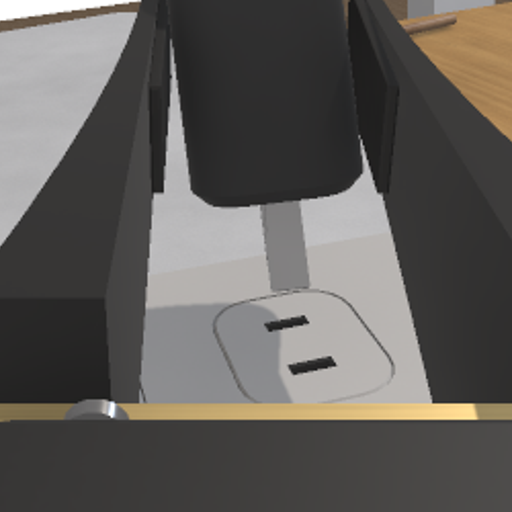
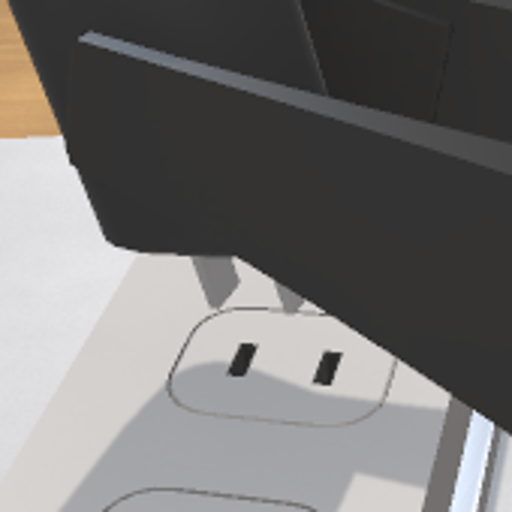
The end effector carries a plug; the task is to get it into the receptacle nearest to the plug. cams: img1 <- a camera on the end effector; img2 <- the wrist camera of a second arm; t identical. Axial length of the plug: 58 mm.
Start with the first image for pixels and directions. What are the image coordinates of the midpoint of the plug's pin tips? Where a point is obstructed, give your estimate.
(288, 276)
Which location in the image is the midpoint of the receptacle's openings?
(298, 343)
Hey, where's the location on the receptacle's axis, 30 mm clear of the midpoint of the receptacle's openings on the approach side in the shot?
(291, 179)
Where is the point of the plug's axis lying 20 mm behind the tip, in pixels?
(273, 159)
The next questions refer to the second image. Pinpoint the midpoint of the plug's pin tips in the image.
(263, 300)
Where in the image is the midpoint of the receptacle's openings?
(284, 363)
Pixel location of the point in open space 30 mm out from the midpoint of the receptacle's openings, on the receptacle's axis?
(268, 187)
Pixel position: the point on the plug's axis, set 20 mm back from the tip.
(220, 180)
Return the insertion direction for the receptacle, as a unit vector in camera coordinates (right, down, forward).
[0.07, 0.86, 0.51]
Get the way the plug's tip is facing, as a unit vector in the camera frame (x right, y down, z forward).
[0.27, 0.84, 0.46]
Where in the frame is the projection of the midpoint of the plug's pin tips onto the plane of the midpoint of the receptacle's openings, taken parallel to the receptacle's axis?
(269, 365)
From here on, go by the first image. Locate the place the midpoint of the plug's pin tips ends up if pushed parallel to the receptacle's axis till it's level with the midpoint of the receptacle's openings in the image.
(290, 337)
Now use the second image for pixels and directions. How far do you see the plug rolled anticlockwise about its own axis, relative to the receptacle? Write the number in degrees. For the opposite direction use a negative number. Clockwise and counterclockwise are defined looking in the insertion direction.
-14
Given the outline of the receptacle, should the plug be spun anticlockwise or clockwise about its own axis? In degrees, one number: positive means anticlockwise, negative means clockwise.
14
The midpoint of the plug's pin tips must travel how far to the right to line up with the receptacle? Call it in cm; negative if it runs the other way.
0.22
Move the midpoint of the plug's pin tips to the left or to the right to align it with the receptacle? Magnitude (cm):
0.22 cm right
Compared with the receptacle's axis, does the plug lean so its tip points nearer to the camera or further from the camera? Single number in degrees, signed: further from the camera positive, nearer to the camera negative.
-3
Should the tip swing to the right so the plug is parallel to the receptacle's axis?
No
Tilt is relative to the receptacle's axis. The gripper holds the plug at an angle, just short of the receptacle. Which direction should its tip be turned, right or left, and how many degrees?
Left, 12 degrees
